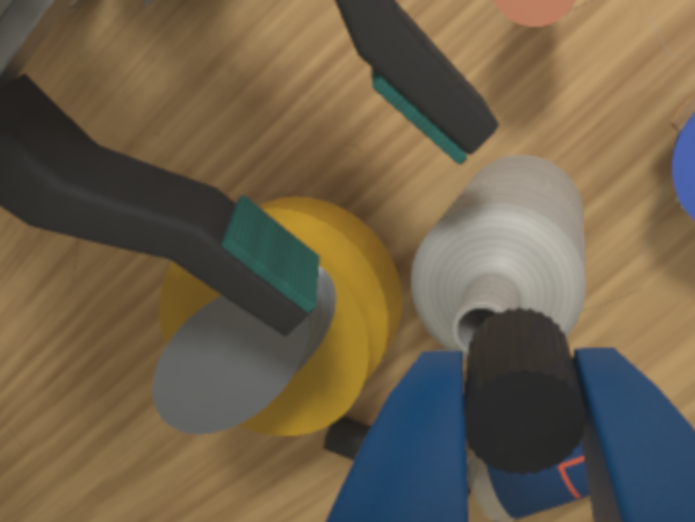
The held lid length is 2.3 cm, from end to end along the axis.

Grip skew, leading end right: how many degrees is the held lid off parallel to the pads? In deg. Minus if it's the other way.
+4
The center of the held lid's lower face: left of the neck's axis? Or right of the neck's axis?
right
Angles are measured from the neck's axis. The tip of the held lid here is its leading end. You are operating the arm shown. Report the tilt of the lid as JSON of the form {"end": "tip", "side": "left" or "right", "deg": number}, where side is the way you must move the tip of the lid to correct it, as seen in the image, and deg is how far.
{"end": "tip", "side": "right", "deg": 6}
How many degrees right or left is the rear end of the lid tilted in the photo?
6° right.
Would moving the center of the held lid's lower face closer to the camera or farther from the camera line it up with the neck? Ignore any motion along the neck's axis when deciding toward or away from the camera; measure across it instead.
farther
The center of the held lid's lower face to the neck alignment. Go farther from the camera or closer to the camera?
farther
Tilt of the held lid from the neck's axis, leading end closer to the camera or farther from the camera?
farther
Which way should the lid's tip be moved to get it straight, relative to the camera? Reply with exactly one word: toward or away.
toward
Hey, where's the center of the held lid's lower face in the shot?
(518, 354)
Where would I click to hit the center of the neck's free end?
(482, 331)
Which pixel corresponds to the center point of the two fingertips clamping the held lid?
(517, 363)
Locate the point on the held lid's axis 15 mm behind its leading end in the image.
(522, 397)
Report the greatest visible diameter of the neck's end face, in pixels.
62
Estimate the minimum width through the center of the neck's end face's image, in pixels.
55
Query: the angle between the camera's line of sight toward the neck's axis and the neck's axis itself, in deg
23
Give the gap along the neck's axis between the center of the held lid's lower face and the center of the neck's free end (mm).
10.2
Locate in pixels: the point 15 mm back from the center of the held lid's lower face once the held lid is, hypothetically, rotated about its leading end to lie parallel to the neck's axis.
(509, 397)
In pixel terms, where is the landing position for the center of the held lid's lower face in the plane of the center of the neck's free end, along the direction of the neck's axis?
(523, 330)
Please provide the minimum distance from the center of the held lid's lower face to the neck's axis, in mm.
7.0
